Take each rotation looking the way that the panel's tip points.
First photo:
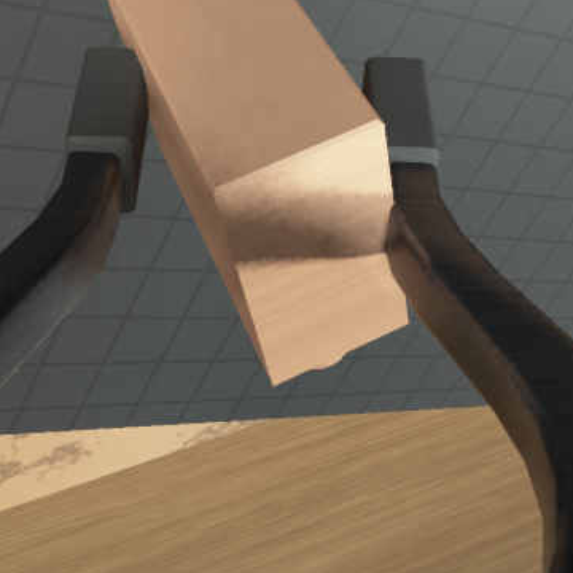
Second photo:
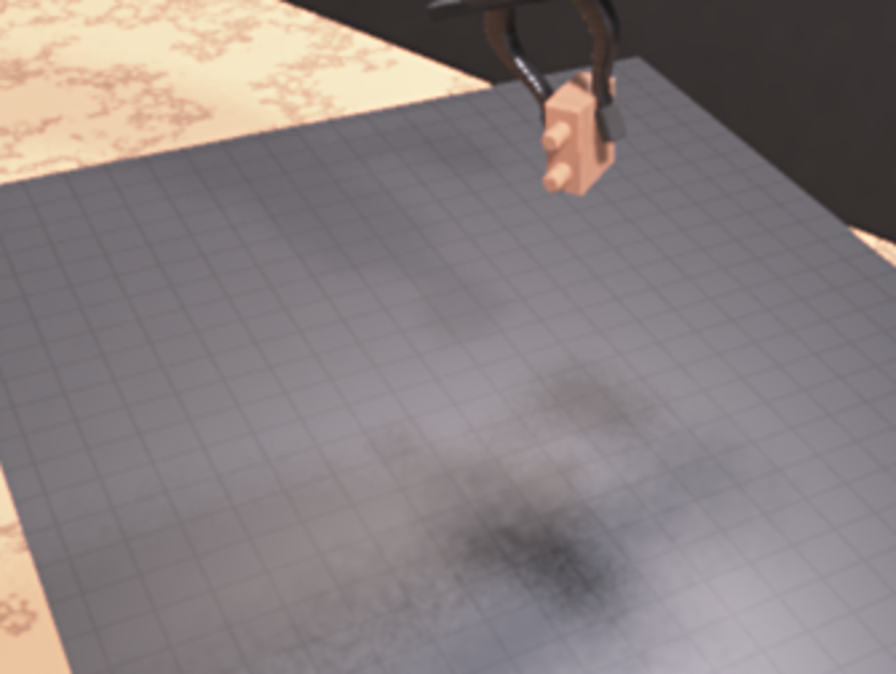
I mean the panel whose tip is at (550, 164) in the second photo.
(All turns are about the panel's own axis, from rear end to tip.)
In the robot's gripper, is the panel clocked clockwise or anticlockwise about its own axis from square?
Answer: Anticlockwise
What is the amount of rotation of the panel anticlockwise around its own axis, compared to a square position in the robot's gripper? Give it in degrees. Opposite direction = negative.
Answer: 24
